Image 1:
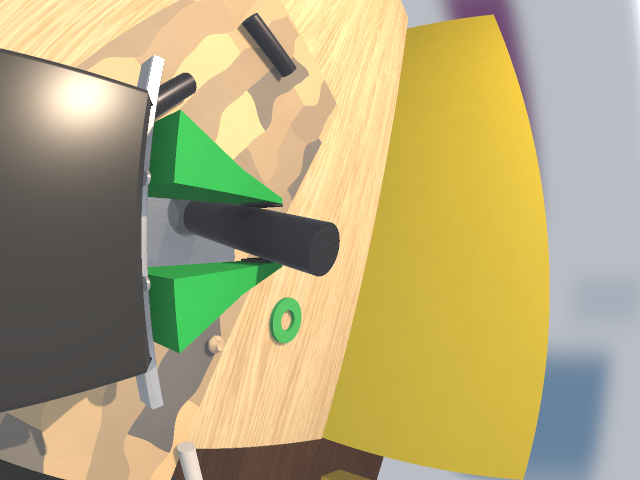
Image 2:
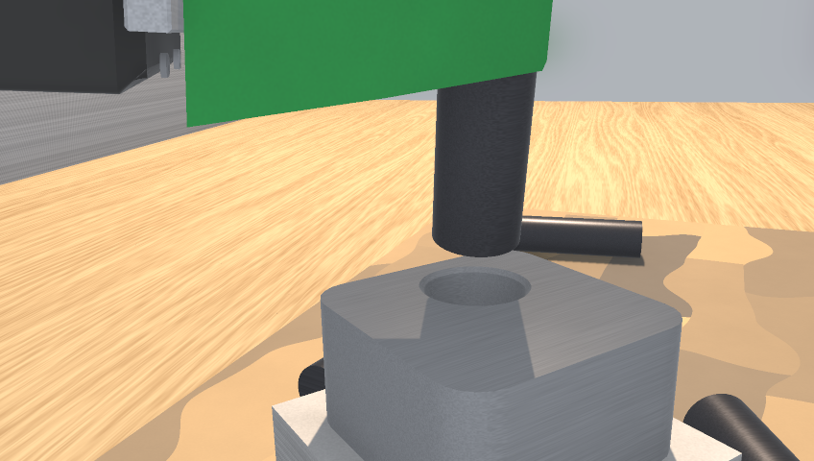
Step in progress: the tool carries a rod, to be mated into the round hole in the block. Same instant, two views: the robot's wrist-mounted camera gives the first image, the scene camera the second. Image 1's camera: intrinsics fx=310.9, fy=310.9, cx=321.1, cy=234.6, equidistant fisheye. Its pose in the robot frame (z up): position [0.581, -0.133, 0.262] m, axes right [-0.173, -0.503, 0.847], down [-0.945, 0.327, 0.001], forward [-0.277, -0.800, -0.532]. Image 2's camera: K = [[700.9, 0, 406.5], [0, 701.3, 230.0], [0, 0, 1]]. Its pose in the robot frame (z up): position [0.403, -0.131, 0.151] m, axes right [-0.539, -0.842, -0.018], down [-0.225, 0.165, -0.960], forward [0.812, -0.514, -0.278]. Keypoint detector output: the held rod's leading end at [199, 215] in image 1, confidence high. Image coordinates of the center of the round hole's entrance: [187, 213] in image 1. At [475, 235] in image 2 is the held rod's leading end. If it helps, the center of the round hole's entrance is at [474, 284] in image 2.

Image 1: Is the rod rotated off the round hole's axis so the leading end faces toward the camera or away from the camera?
away

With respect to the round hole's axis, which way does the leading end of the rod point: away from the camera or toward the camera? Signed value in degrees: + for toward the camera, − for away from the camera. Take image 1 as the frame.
-2
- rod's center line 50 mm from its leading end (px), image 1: [251, 230]

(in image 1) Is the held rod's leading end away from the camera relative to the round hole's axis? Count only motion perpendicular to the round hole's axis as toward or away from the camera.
no

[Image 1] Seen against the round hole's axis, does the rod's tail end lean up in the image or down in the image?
down
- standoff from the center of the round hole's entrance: 15.7 mm
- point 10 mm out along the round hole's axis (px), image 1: [195, 212]
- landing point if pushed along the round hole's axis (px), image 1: [186, 216]
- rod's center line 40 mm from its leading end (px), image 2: [485, 97]
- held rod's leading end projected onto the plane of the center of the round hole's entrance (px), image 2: [475, 287]
